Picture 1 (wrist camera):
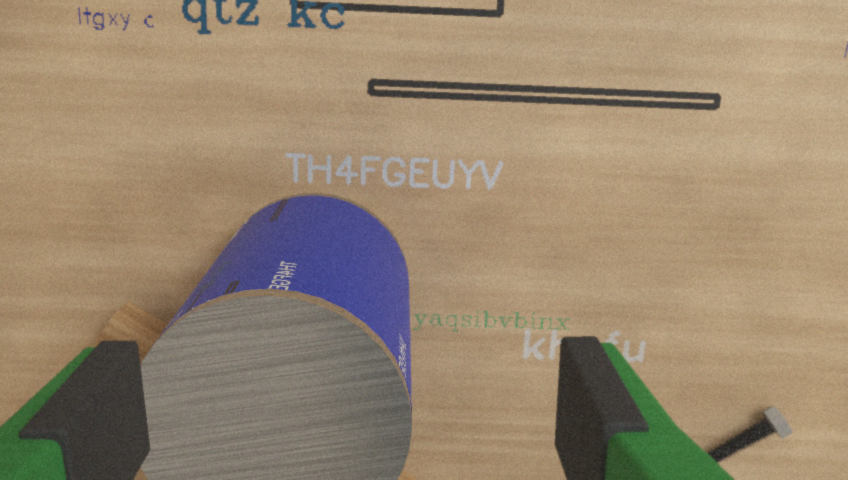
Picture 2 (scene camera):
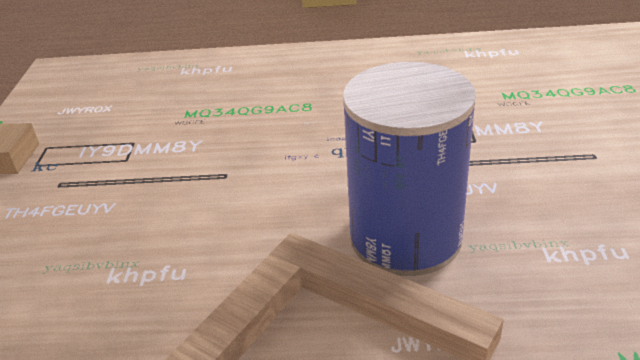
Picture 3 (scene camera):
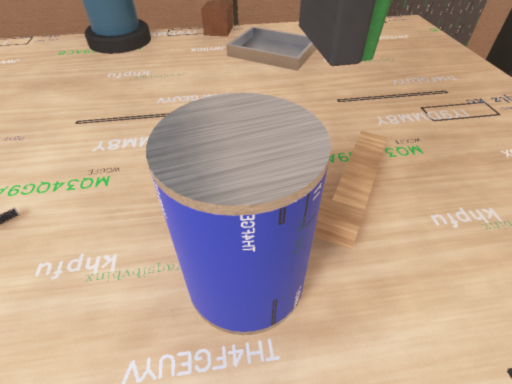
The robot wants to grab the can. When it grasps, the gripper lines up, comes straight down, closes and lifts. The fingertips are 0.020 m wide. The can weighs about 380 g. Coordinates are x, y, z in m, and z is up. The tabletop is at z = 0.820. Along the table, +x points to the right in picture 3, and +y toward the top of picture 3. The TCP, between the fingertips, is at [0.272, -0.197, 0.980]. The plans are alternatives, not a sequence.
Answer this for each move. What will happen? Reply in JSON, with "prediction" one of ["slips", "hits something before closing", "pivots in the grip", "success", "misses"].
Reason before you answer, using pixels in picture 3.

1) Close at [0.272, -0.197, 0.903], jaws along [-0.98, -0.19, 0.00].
Open fingertips: [83, 277] and [288, 244]
Their height above the table: 0.083 m
Way in: a finger hits the can at [288, 174].
Answer: {"prediction": "hits something before closing"}

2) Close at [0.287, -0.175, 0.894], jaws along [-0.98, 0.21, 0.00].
Open fingertips: [152, 217] and [320, 245]
Their height above the table: 0.074 m
Way in: clear.
The fingers overlap it by 0.036 m from their tips.
Width at the pads: 0.071 m
Once gripped, the pads press on it about 15° from head-on.
Weight: about 380 g
Center of mass: [243, 223], 0.020 m horizontally from the middle of where it's gripped
The pads can hold that.
Answer: {"prediction": "success"}
